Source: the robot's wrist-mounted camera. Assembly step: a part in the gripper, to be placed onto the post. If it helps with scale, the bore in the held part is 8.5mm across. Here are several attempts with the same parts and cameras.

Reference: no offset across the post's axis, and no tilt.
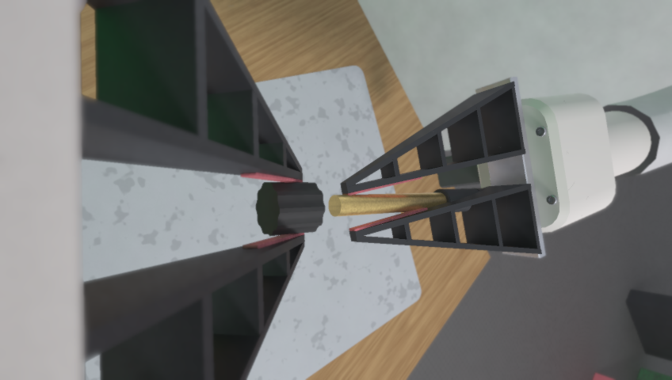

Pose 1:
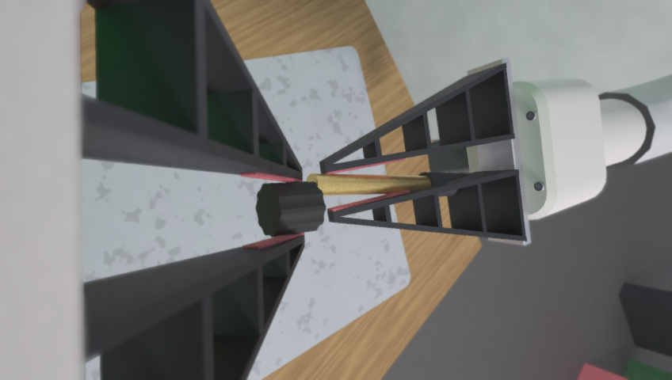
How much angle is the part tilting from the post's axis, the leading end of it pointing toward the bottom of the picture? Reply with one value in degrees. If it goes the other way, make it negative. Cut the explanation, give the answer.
-3

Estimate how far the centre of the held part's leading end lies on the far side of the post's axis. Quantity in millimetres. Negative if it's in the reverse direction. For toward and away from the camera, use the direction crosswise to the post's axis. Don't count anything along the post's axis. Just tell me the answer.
-1.5

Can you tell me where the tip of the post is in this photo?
(311, 184)

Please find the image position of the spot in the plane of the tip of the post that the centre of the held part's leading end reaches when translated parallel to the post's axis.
(314, 205)

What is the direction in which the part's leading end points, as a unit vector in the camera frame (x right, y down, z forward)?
[0.79, -0.05, 0.61]

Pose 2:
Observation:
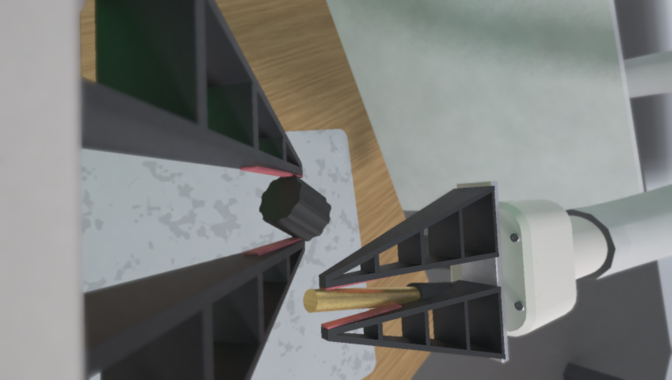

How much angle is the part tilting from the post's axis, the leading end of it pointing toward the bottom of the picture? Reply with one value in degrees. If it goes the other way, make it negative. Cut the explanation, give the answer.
15

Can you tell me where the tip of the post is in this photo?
(310, 300)

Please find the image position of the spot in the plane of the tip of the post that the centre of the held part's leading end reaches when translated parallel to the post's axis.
(318, 218)

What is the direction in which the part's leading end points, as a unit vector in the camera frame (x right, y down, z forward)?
[0.54, 0.44, 0.72]

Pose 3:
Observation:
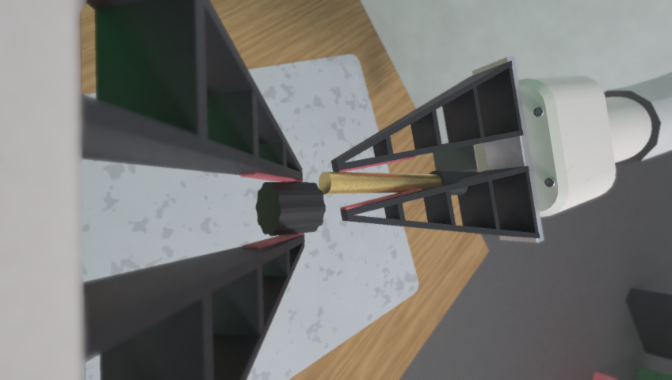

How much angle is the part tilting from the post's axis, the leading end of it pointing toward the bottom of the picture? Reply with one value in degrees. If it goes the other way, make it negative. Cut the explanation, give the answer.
0

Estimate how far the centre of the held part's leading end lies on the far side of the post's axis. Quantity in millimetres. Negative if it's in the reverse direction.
1.9

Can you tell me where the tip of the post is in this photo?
(324, 183)

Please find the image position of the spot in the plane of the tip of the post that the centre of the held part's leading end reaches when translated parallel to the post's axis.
(322, 206)

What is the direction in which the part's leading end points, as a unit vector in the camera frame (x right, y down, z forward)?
[0.79, -0.01, 0.61]

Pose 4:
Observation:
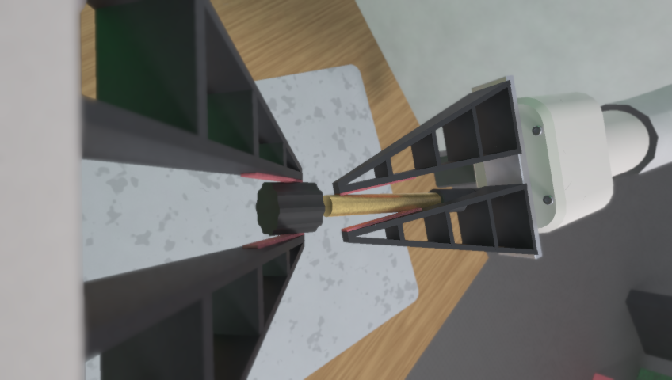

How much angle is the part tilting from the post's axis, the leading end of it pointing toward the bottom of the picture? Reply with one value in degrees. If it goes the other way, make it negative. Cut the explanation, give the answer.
0

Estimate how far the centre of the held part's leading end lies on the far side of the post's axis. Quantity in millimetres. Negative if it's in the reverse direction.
0.0

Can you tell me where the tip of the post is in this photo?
(326, 206)

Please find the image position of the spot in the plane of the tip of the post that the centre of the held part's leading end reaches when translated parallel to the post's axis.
(326, 206)

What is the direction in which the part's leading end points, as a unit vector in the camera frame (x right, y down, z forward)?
[0.81, -0.01, 0.59]

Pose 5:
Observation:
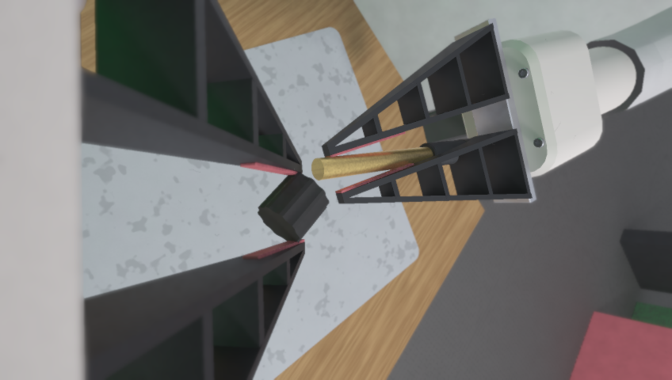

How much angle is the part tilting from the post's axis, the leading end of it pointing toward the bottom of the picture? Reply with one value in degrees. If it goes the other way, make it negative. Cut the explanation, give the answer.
-35

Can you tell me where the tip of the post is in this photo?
(317, 169)

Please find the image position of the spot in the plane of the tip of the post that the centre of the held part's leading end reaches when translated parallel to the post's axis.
(320, 188)

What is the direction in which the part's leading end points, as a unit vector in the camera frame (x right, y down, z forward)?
[0.55, -0.68, 0.48]

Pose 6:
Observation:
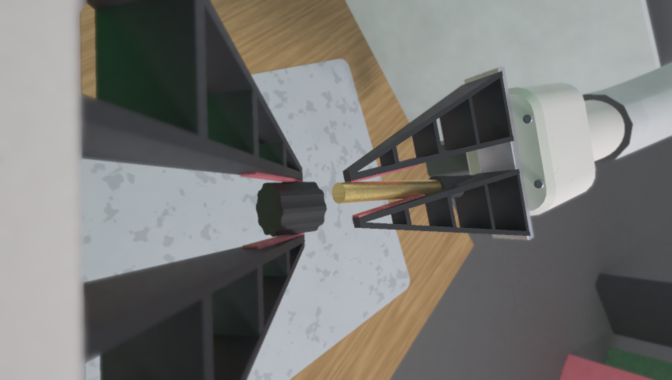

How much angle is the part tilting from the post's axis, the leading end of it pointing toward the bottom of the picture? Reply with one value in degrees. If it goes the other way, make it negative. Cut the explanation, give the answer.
0

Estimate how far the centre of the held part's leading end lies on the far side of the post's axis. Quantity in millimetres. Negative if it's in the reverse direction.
-0.1

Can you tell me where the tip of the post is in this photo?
(338, 193)

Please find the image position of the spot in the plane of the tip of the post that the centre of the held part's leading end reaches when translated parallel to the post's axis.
(339, 203)

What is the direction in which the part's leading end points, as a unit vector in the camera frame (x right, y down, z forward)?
[0.77, -0.04, 0.64]
